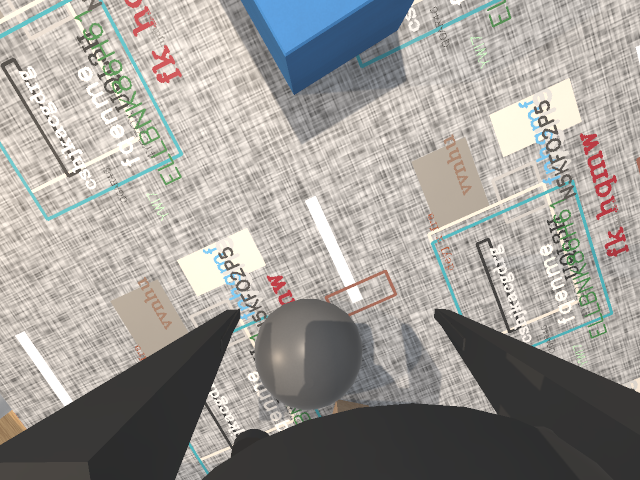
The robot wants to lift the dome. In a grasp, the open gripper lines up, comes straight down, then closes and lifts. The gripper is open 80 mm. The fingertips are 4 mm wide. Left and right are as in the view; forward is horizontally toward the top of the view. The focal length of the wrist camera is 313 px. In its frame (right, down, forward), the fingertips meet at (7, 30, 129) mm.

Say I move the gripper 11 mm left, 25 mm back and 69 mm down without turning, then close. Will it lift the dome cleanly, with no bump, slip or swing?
No

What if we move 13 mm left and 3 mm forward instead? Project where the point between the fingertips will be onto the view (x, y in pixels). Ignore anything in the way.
(306, 307)

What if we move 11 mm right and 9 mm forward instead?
(364, 292)

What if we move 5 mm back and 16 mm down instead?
(335, 309)

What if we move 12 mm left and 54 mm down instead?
(309, 275)

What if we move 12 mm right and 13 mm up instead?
(372, 327)

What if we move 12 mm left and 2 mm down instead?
(309, 311)

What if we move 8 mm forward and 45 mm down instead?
(331, 265)

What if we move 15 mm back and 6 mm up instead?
(338, 354)
